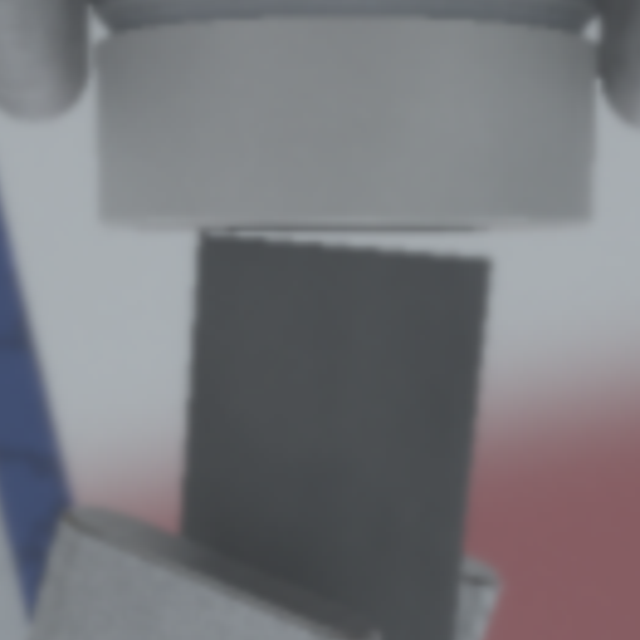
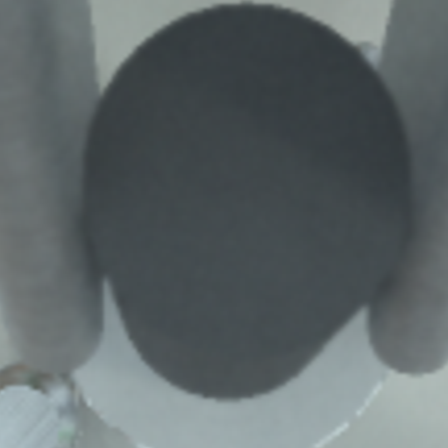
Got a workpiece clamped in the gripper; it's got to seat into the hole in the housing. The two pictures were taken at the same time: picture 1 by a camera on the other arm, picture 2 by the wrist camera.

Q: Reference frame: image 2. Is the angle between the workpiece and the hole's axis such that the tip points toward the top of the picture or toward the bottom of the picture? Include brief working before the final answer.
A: Tip at [228, 280]
30 mm back along its center line: [239, 224]
If it were straight, that would be at [232, 264]
The difference has a component of 40.5 px toward the top of the picture
At about 16.22 px/mm, that's 40.5 / 16.22 = 2.5 mm
Its tail end leans asin(2.5 / 30) = 5° that way, so its tip points toward the bottom of the picture
=> down

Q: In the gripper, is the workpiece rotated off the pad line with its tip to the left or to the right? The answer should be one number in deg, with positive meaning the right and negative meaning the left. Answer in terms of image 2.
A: 0

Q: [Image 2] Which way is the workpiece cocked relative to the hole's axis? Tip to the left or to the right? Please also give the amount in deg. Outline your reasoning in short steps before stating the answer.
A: Tip at [228, 280]
30 mm back along its center line: [239, 224]
If it were straight, that would be at [232, 264]
The difference has a component of 7.4 px to the right
At about 15.05 px/mm, that's 7.4 / 15.05 = 0.5 mm
Its tail end leans asin(0.5 / 30) = 1° that way, so its tip points to the left
=> 1 degree left

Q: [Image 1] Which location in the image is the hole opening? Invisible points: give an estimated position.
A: [345, 228]

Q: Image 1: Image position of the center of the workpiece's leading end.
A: [345, 245]

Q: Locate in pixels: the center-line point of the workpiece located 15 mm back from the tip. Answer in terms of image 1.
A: [326, 479]

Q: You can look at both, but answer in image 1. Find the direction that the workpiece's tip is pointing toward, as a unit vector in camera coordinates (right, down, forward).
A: [0.08, -0.97, -0.24]

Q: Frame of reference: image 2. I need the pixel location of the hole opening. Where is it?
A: [228, 280]

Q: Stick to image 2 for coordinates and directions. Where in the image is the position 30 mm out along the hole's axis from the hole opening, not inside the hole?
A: [231, 265]

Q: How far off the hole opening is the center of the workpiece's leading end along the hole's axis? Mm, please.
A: 1.0 mm

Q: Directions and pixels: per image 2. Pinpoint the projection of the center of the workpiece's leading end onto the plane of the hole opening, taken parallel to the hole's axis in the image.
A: [228, 280]

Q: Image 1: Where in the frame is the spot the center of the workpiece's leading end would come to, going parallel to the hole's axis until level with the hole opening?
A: [345, 228]

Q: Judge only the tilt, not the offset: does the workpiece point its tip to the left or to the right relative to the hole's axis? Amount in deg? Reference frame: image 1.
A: 5 degrees right
